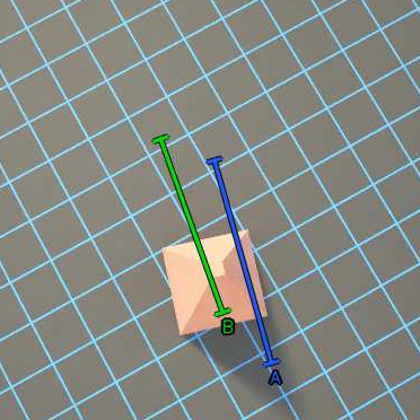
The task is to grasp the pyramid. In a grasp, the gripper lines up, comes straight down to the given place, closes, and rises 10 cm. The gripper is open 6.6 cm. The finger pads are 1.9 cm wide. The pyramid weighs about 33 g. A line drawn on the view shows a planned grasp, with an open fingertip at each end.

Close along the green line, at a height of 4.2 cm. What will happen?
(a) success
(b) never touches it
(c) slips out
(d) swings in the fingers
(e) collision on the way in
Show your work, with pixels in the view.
Open fingertips: (160, 138) and (222, 312)
Way in: clear.
The fingers overlap it by 2.3 cm from their tips.
Width at the pads: 1.5 cm
Once gripped, the pads press on it about 15° from head-on.
Weight: about 33 g
Center of mass: (215, 279), 0.1 cm horizontally from the middle of where it's gripped
The pads can hold that.
Answer: a
